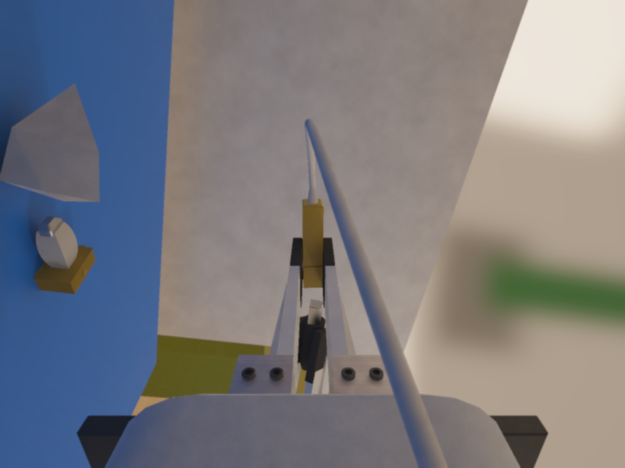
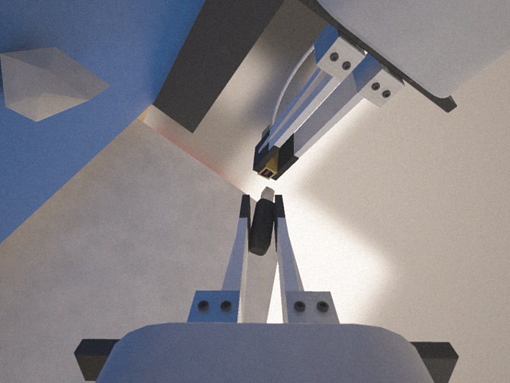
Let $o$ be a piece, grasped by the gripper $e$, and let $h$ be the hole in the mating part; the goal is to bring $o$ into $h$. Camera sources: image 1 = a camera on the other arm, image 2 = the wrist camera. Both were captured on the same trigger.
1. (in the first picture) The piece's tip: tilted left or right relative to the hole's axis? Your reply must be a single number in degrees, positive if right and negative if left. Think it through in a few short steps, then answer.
Tip at [316, 303]
20 mm back along its center line: [313, 331]
If it were straight, that would be at [316, 331]
The difference has a component of 3.1 px left
At about 1.68 px/mm, that's 3.1 / 1.68 = 1.8 mm
Its rear end leans asin(1.8 / 20) = 5° that way, so its tip points right
Answer: 5
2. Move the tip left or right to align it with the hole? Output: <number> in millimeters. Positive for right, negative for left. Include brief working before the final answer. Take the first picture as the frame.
Tip at [316, 303], hole at [312, 282]
Gap along the axis ≈ 14.8 mm
Pushed straight in, it lands at [316, 282]
Its miss has a component of 4.2 px right
Scale that way ≈ 1.82 px/mm
Offset = 4.2 / 1.82 = 2.3 mm
Answer: -2.3
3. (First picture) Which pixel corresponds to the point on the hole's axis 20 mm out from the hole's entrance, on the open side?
[312, 311]
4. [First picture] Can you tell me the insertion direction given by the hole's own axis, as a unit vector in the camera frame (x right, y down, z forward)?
[0.00, -0.90, -0.44]
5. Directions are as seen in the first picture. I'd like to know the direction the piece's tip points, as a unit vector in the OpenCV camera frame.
[0.09, -0.90, -0.42]
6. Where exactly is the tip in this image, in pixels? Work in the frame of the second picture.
[268, 190]
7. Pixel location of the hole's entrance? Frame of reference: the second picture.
[267, 173]
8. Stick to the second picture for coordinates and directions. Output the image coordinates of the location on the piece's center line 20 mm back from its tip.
[264, 213]
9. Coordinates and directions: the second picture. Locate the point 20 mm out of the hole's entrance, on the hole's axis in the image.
[265, 195]
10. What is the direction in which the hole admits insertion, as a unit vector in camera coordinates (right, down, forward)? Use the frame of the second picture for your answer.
[0.09, -0.79, 0.60]
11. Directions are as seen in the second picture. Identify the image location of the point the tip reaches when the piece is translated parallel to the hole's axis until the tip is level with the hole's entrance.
[269, 174]
